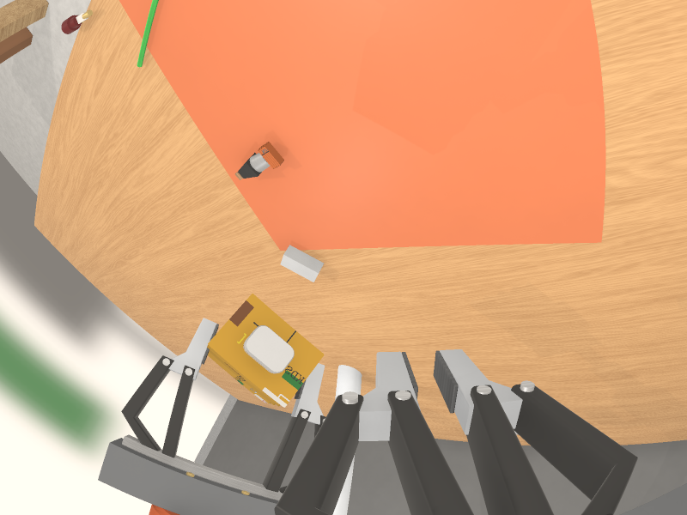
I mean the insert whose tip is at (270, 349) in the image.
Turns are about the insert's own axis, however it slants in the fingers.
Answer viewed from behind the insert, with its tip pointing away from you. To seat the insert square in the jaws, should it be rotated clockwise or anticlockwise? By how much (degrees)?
19.0° clockwise
